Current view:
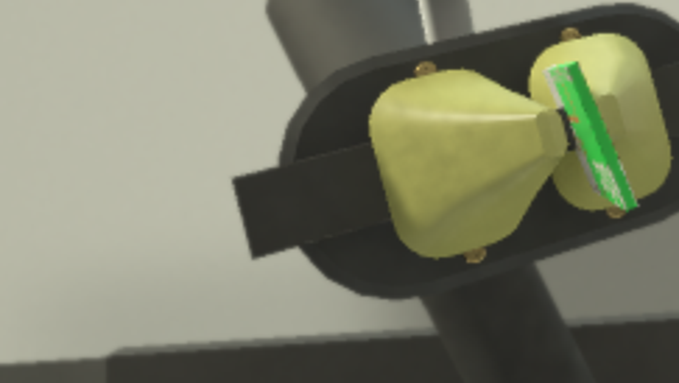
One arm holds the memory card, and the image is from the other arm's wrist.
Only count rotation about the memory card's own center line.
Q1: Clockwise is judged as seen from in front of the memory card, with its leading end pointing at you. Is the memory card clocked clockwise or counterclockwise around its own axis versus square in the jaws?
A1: counterclockwise

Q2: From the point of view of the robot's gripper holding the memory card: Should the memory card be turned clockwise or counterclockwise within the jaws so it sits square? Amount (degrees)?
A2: counterclockwise, 9°
